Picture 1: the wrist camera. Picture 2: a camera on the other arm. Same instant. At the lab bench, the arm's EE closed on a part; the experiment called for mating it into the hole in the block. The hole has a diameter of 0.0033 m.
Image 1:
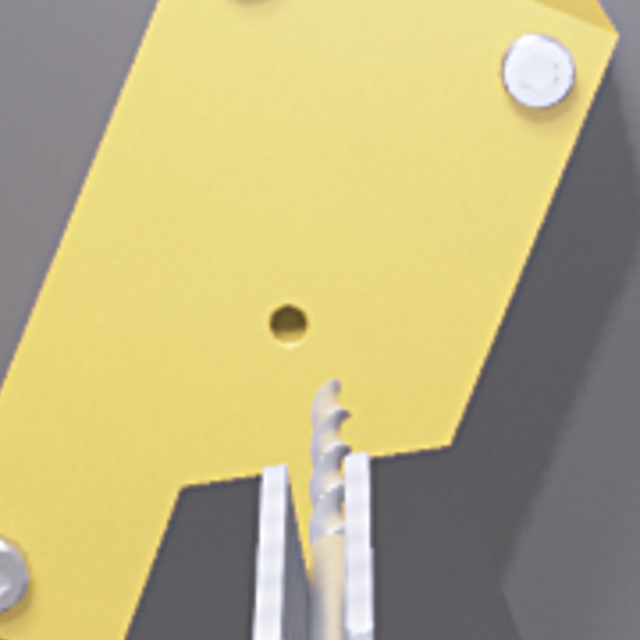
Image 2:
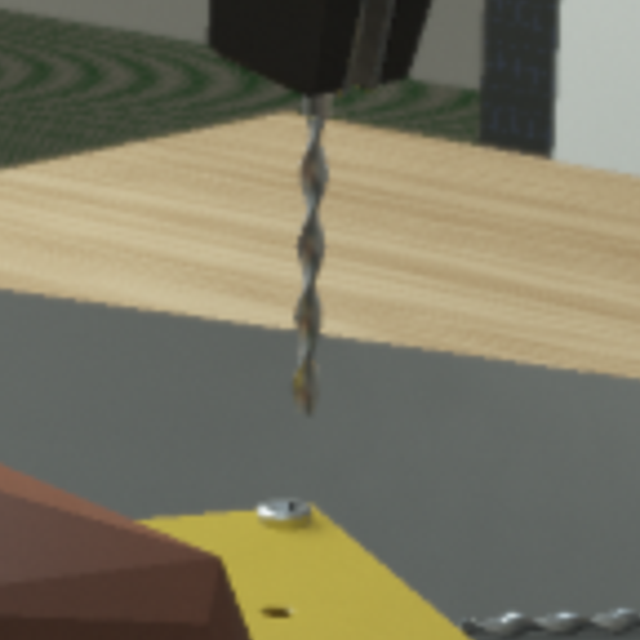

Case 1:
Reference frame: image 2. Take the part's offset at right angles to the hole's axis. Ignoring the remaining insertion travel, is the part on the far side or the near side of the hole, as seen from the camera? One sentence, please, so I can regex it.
It is on the far side.
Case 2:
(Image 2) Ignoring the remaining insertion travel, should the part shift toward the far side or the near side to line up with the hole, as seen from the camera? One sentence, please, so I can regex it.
It should shift toward the near side.
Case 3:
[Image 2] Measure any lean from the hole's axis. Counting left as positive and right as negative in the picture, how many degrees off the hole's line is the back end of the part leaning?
-1.5°
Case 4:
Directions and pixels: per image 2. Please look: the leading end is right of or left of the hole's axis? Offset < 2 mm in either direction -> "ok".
right
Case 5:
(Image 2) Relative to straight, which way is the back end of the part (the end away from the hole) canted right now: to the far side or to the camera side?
Far side
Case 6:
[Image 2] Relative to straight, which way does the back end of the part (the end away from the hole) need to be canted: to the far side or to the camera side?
Camera side
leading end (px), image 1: (330, 396)
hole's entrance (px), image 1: (288, 326)
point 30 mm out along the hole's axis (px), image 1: (265, 442)
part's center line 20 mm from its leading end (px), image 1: (332, 487)
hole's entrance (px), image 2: (278, 611)
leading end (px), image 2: (304, 412)
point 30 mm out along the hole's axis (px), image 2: (279, 351)
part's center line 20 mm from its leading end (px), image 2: (311, 232)
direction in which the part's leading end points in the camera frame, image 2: [-0.09, 0.93, 0.37]
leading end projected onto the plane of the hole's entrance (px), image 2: (302, 600)
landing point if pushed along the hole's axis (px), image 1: (340, 315)
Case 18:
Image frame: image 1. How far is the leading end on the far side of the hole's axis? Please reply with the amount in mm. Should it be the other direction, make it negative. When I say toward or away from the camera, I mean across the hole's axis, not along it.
-2
